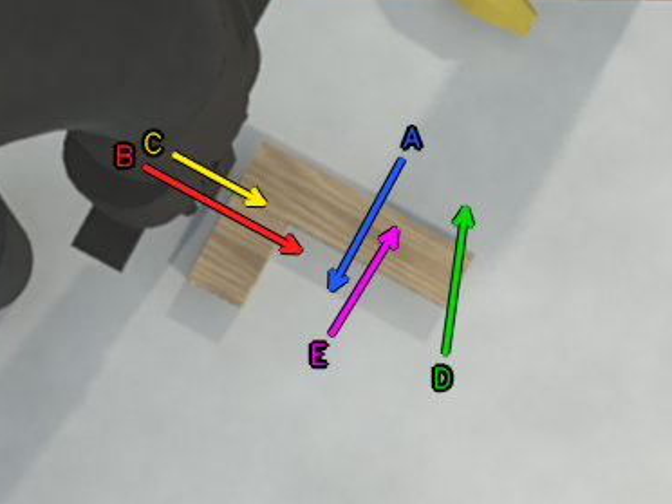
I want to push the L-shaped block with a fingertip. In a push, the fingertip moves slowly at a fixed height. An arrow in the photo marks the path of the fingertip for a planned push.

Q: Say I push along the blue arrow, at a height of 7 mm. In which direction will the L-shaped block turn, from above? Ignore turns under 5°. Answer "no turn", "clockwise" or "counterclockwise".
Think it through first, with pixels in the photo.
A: The push goes from (401, 160) to (332, 287).
In the photo, it goes mostly down.
The center of mass is at (320, 232).
The push's line passes right of the center of mass.
Pushing down, right of the center of mass, turns it clockwise.
Answer: clockwise
